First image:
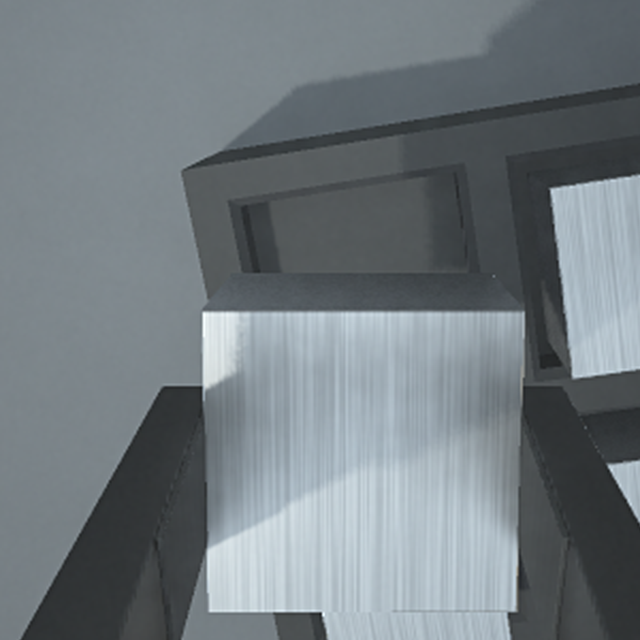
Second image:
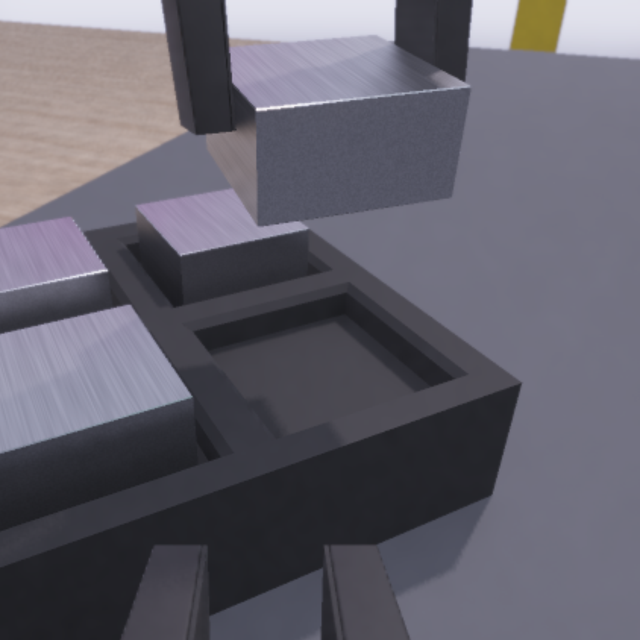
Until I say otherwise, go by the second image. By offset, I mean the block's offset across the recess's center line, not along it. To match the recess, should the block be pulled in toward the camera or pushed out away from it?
Pulled in

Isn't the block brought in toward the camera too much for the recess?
No

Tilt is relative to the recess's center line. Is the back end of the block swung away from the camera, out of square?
No

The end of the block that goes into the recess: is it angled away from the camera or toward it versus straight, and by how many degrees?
Away from the camera, 4°

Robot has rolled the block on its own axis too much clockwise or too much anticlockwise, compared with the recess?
clockwise

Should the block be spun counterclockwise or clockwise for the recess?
Counterclockwise

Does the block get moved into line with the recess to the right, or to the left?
right

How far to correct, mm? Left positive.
-1 mm

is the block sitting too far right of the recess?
no
